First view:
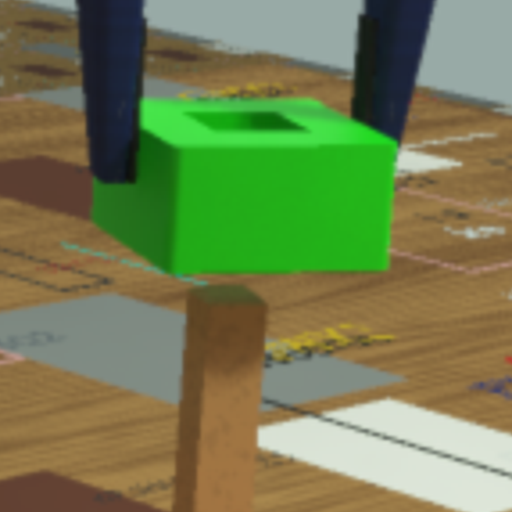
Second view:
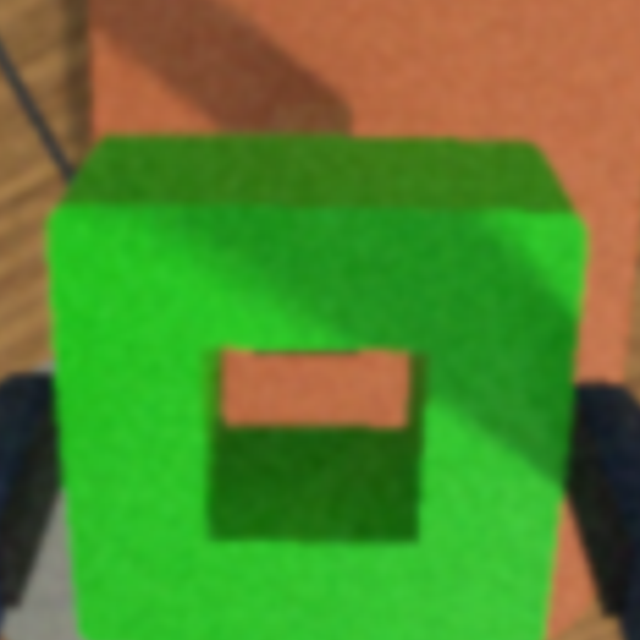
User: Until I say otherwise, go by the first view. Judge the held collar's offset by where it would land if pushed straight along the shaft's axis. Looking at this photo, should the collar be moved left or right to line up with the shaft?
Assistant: It should be moved left.
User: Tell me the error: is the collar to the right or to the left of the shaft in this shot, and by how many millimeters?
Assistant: To the right, 0.7 millimeters
